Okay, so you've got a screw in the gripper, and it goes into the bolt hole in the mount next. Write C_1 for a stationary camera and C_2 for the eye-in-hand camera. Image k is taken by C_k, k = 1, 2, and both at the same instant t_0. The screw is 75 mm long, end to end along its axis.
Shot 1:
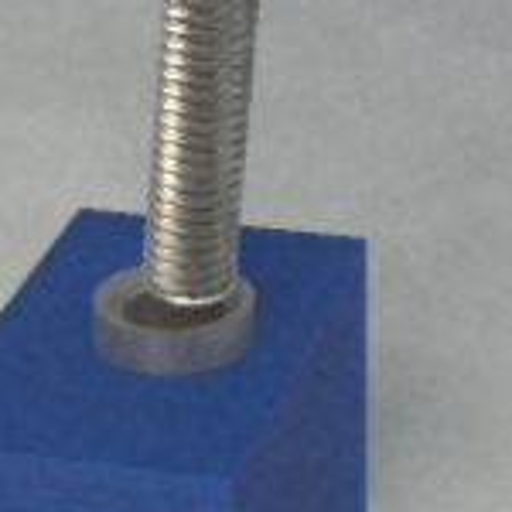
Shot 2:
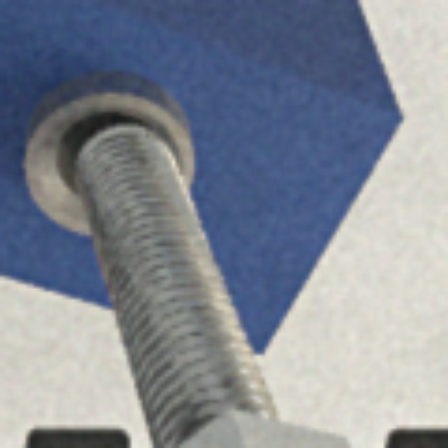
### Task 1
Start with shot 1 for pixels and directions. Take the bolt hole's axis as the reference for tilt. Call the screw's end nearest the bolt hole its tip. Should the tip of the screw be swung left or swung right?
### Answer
It should be swung right.

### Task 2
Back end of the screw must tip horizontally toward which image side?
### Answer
Left

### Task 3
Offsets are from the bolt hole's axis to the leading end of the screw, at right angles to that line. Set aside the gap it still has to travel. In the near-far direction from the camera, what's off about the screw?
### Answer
It's too near the camera.

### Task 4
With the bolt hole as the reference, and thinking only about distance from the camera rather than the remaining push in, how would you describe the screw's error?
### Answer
Closer to the camera than the target

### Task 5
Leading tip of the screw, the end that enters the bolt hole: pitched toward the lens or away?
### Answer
Away

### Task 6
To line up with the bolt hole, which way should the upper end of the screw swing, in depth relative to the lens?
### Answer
Away from the lens

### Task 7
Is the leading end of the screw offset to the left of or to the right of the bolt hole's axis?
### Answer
right

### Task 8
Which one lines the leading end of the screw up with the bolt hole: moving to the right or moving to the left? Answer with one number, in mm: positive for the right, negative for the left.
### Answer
-2
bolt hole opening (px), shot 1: (173, 297)
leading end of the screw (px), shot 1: (188, 282)
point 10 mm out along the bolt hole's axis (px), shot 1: (171, 226)
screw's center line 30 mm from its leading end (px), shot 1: (205, 76)
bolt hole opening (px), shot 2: (110, 167)
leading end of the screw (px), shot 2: (123, 167)
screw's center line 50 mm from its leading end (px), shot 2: (209, 416)
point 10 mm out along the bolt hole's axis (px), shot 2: (113, 213)
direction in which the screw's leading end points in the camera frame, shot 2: [-0.22, -0.51, 0.83]
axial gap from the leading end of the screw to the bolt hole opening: 3 mm
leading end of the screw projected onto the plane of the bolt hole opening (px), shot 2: (122, 155)
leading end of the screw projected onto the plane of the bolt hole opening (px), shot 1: (188, 301)

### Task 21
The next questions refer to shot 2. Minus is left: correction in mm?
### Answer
-2 mm

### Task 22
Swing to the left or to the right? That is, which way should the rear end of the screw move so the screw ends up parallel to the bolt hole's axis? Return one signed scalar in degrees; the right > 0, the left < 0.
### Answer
-7.1

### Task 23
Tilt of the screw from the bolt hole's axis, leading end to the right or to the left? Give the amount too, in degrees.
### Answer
left, 7.1°
